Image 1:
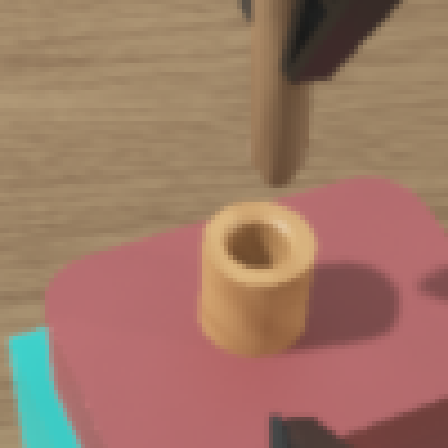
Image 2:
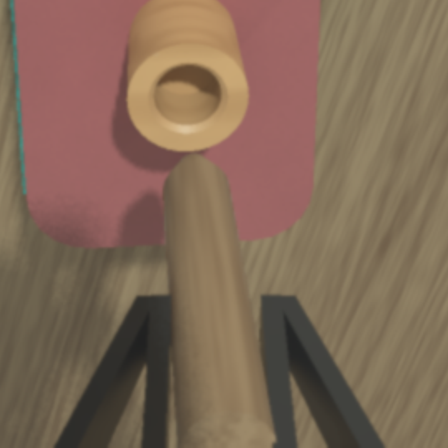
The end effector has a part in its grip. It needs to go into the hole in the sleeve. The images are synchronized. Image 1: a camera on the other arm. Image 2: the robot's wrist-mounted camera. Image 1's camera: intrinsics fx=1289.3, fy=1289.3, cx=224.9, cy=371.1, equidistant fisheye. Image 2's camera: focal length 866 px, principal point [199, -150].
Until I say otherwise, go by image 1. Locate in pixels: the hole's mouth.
[259, 242]

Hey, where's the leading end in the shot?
[277, 179]

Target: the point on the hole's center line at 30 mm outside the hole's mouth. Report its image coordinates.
[275, 73]

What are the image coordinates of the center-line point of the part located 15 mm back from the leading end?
[281, 92]

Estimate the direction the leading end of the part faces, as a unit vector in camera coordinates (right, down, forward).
[0.00, 0.59, 0.81]

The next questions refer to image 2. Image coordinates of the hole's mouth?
[188, 98]

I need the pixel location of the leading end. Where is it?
[193, 166]

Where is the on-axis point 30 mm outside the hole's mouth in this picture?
[205, 273]

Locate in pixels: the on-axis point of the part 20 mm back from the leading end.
[208, 293]

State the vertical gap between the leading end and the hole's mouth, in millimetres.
11

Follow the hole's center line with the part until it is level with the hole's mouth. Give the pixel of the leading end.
[188, 110]

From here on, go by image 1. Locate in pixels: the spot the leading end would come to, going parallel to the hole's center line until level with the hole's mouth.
[271, 238]

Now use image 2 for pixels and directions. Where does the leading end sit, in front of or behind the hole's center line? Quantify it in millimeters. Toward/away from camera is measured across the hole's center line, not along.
2 mm behind

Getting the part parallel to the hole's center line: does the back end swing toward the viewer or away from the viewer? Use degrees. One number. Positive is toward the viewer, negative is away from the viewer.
-2

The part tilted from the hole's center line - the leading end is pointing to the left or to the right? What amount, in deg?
1° left
